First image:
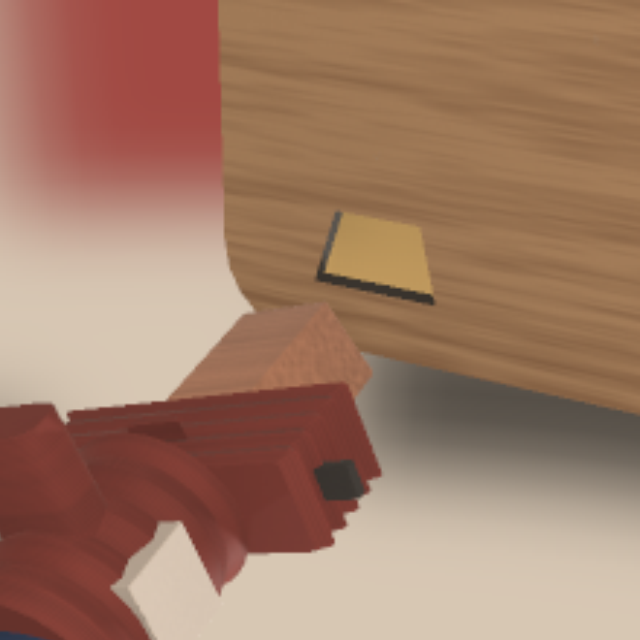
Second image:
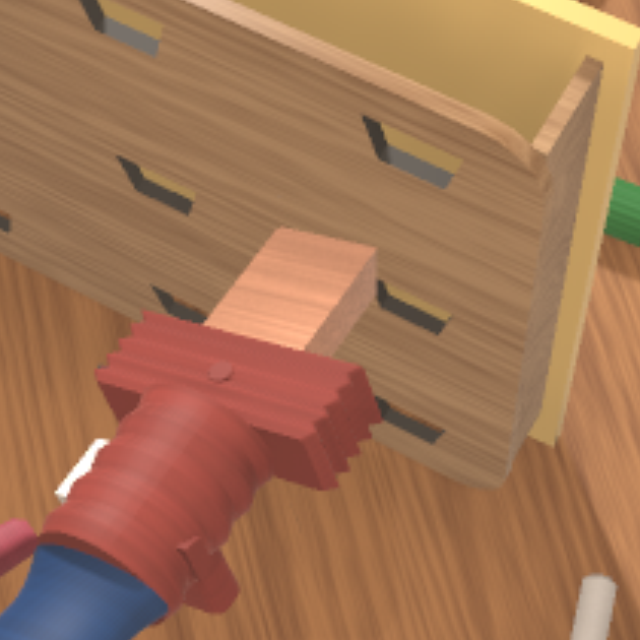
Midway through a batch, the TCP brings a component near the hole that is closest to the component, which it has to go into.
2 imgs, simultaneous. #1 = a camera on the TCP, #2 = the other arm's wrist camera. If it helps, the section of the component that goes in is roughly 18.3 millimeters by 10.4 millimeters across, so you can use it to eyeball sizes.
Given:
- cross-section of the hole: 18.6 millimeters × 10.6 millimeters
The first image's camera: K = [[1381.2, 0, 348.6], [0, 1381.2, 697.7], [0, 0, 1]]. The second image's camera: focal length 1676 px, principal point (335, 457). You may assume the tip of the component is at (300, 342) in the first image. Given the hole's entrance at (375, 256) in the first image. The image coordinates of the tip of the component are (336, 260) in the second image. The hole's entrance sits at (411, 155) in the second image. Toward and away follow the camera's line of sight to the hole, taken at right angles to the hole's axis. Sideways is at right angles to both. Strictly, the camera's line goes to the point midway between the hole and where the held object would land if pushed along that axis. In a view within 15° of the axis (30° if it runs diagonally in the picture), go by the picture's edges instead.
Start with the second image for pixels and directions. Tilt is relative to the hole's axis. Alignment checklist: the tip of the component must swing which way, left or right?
left
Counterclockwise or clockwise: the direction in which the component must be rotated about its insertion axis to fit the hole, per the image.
clockwise
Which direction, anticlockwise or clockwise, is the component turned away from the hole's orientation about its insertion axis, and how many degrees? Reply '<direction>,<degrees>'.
anticlockwise,20
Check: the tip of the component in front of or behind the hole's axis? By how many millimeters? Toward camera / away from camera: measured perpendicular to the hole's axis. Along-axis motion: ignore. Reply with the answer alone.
In front, 2.6 mm
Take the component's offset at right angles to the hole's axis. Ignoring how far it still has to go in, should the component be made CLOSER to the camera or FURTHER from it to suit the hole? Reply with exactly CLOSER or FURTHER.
FURTHER
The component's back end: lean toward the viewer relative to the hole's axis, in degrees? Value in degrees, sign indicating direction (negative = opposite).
8
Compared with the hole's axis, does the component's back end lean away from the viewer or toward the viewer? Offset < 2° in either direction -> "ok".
Toward
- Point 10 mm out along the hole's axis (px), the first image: (346, 282)
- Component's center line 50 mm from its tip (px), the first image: (98, 587)
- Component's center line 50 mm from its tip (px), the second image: (159, 500)
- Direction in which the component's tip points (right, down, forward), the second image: [0.50, -0.73, 0.46]
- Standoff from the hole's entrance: 24.1 mm
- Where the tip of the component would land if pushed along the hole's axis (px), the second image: (411, 146)
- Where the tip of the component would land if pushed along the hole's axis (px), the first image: (375, 275)
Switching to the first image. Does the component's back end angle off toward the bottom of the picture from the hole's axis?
Yes
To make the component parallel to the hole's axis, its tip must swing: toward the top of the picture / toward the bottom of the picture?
Down
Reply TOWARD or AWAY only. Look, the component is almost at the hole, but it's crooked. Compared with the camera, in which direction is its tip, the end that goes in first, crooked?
TOWARD
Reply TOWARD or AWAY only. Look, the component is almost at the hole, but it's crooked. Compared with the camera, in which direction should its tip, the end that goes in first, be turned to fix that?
AWAY
